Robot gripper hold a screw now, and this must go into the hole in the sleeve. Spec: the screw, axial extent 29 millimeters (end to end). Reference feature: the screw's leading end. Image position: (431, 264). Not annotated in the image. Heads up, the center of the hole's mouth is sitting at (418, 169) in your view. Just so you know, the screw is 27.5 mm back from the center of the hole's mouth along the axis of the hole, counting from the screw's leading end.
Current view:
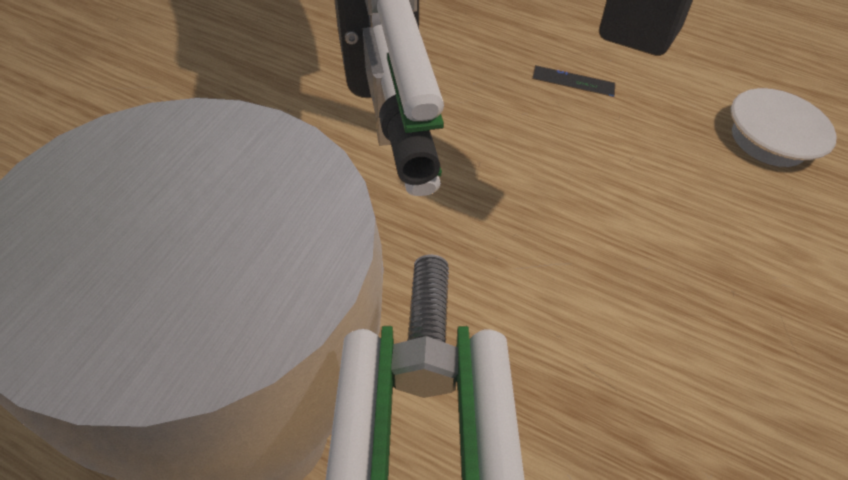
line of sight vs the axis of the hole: 43°
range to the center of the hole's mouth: 14.2 cm
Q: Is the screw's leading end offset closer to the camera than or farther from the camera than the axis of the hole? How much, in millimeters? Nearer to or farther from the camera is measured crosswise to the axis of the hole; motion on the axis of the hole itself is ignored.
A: 3 mm farther
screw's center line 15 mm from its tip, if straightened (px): (445, 321)
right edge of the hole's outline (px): (435, 165)
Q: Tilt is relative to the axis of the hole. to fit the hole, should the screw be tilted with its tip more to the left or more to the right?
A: left
